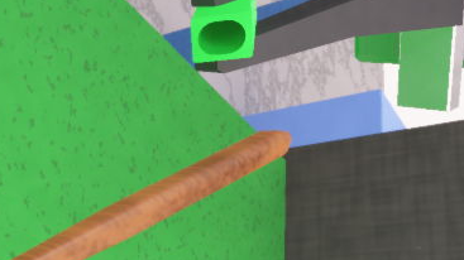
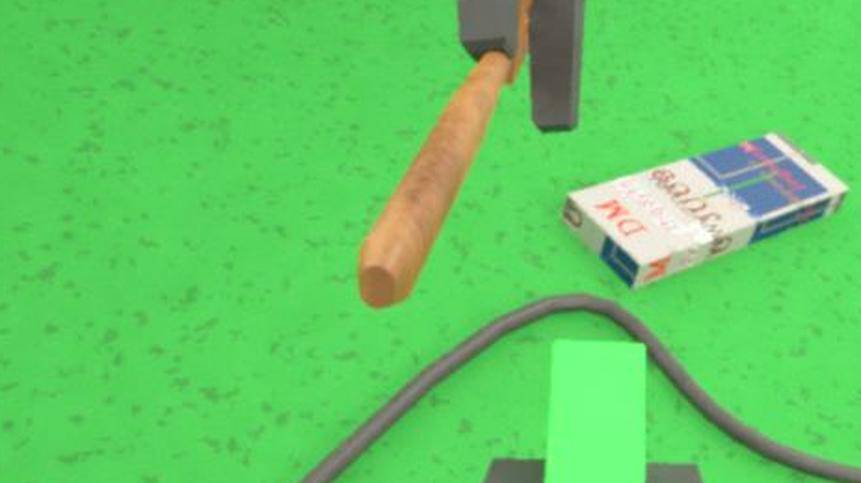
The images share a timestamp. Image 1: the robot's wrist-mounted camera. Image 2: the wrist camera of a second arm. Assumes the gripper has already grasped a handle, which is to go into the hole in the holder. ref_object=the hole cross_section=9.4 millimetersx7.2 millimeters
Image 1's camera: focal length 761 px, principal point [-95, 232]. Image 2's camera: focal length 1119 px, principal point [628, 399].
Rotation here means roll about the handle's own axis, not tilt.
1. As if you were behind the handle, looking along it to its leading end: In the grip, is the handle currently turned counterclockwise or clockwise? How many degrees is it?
26.5° counterclockwise

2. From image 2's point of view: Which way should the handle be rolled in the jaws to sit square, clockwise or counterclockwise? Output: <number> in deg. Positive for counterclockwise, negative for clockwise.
26.5

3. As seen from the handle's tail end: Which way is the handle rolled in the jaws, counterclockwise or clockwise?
counterclockwise
